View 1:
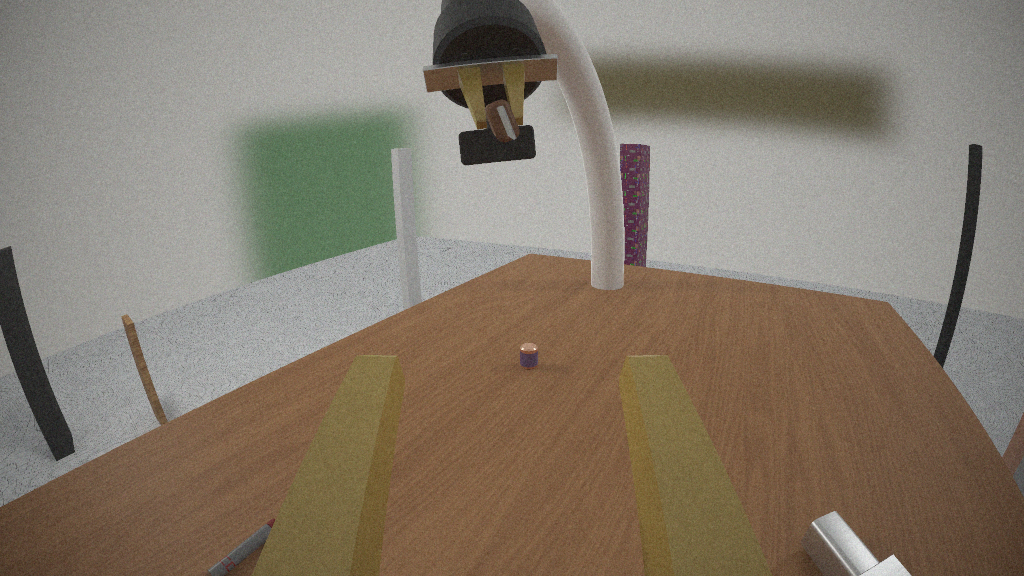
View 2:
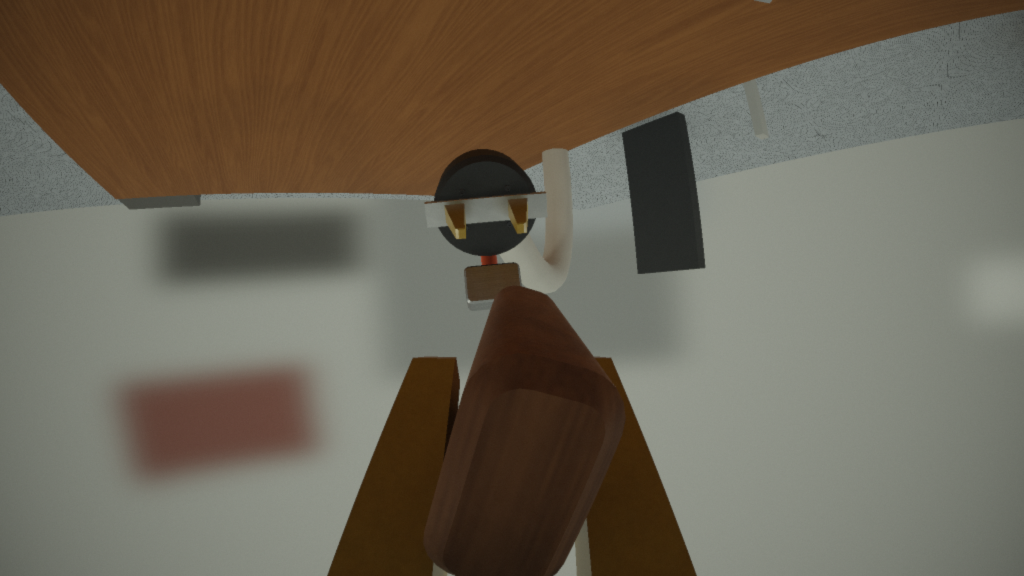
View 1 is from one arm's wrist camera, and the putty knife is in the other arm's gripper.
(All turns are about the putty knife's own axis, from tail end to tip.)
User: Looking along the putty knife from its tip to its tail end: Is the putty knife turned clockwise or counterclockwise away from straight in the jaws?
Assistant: Counterclockwise

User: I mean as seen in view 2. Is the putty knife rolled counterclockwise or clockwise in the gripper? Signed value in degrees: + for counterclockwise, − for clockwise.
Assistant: -16

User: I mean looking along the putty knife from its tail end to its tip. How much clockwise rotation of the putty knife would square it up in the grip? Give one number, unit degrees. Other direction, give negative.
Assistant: -16

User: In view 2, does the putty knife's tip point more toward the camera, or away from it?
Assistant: Away

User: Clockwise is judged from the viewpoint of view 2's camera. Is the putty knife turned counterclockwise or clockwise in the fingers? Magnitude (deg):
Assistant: 16° clockwise
